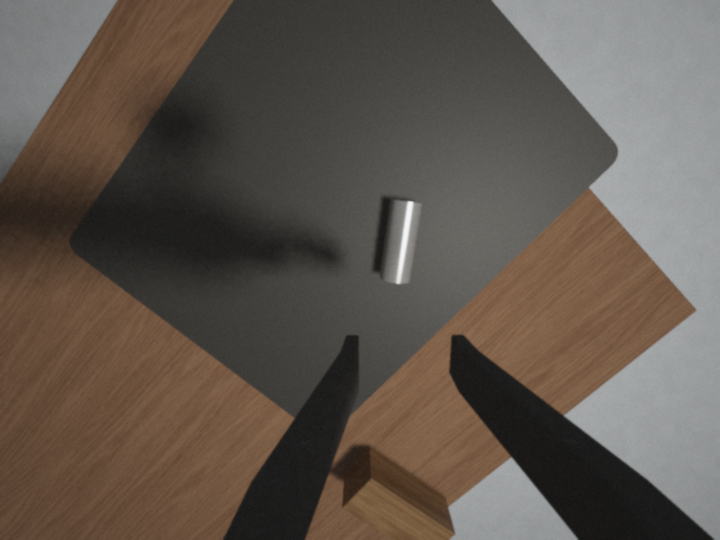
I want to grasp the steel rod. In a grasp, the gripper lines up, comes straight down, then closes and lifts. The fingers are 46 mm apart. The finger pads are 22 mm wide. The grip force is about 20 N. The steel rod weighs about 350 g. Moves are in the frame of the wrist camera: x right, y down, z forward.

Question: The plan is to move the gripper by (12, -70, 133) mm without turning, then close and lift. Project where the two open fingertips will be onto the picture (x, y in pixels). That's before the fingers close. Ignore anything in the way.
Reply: (372, 240) and (422, 240)

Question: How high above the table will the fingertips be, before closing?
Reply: 15 mm

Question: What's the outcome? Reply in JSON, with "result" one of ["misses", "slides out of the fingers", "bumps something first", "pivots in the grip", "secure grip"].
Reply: {"result": "secure grip"}

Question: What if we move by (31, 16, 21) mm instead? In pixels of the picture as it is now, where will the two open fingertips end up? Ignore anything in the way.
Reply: (413, 373) and (494, 373)

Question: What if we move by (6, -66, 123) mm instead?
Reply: (365, 243) and (417, 242)
